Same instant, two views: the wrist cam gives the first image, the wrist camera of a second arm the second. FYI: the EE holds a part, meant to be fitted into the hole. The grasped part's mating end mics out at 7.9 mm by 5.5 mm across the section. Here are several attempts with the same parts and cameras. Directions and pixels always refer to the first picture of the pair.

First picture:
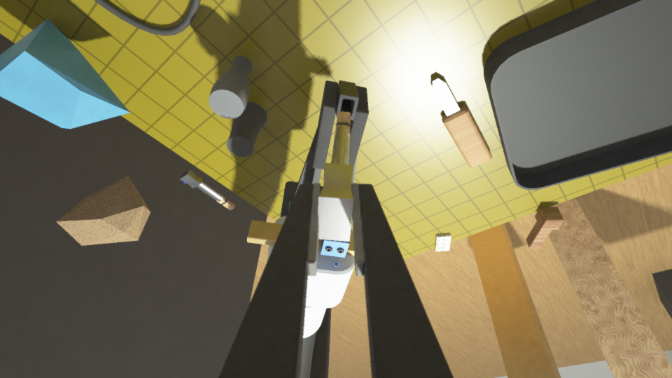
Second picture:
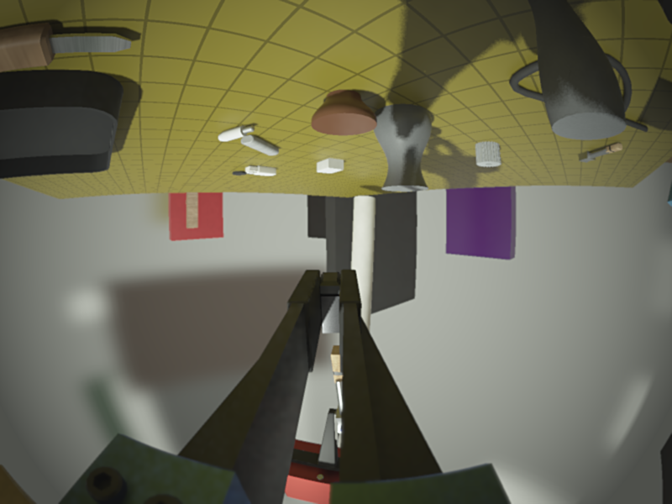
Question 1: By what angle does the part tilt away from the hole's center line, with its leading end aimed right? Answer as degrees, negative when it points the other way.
+4
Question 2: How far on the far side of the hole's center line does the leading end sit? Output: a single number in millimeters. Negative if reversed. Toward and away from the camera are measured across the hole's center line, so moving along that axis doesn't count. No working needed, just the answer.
0.0
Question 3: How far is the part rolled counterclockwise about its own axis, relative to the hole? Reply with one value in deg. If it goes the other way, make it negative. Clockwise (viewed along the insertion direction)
+7

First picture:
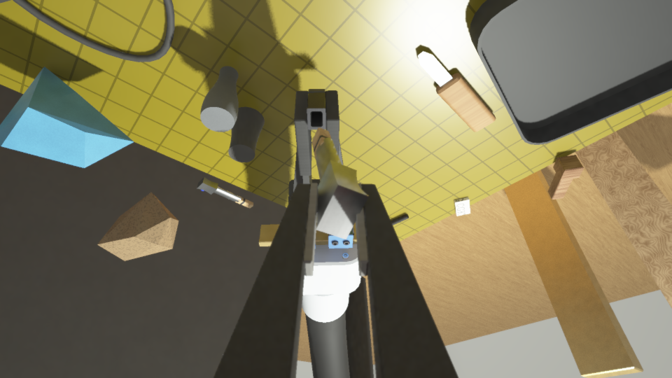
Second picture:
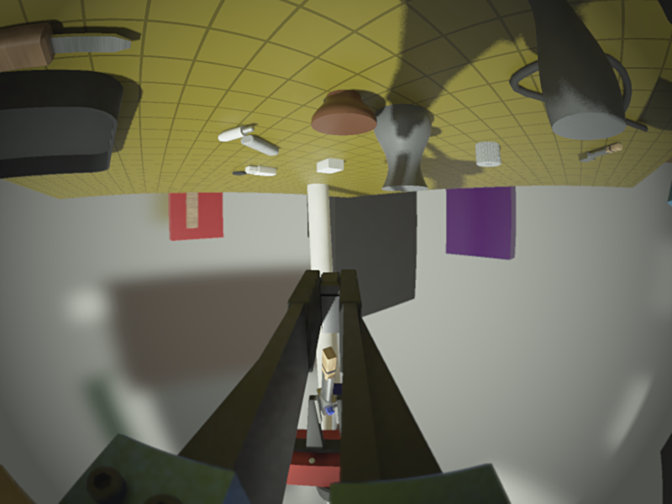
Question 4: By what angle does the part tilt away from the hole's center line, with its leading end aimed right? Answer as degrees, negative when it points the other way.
-5
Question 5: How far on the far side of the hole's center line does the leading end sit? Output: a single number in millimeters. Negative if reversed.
-0.1
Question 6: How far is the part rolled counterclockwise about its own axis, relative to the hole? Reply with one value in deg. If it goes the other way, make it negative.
-26

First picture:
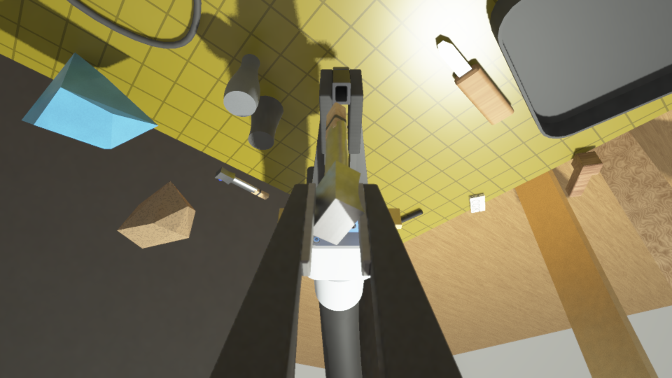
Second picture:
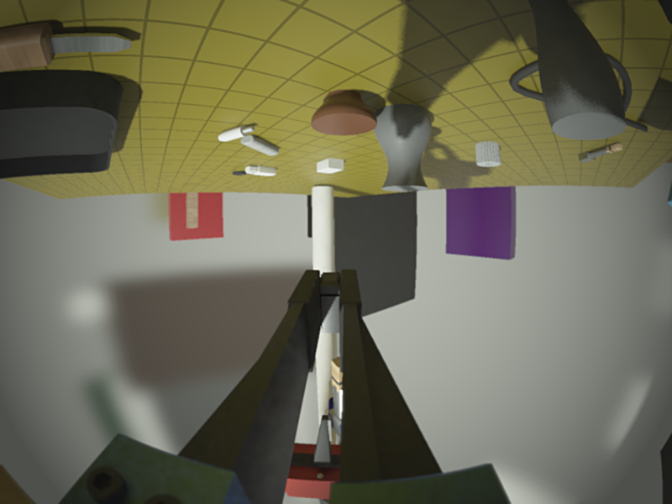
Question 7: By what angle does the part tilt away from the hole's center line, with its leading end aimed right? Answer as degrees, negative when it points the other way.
0
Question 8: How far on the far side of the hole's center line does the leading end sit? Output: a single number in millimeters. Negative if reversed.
-2.6
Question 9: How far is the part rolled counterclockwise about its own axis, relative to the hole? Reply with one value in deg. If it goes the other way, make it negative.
-31

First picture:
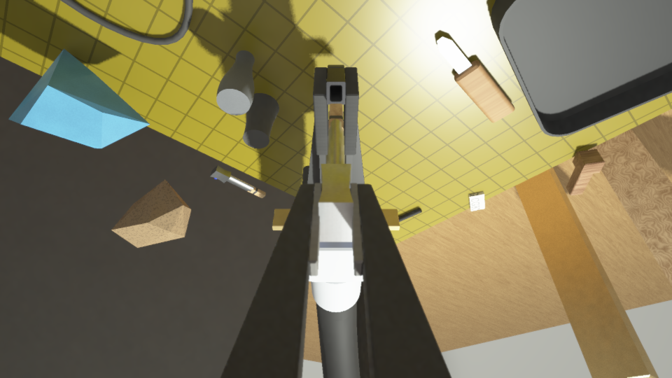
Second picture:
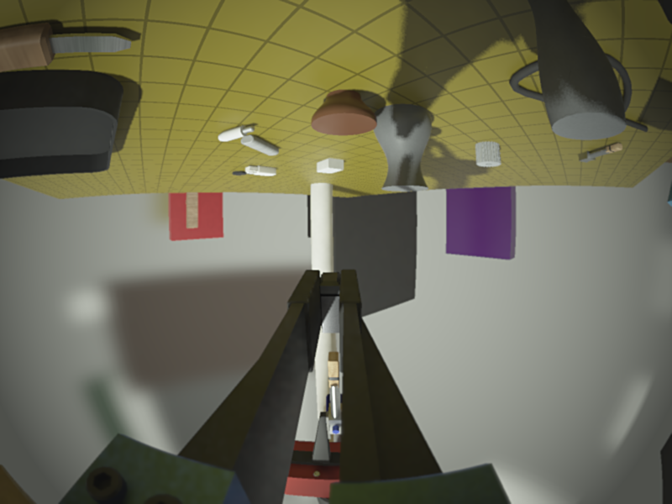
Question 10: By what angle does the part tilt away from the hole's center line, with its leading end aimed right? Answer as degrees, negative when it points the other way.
0
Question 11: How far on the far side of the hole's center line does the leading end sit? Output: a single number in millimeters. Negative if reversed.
0.0
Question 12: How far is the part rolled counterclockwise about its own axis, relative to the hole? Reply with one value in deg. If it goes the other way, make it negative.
0
